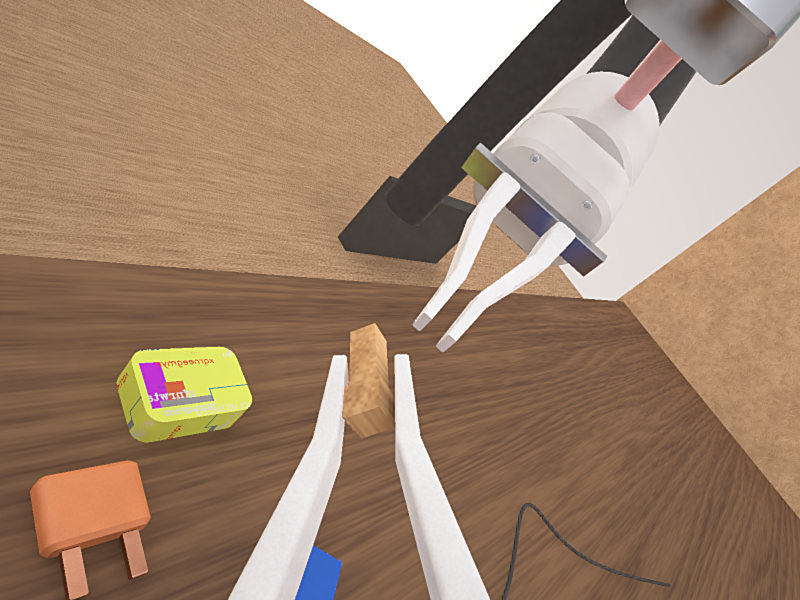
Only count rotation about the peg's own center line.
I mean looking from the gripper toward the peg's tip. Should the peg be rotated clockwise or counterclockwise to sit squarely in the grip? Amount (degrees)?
Clockwise, 23.3 deg

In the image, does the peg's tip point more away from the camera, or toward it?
Away

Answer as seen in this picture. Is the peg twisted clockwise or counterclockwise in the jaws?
Counterclockwise
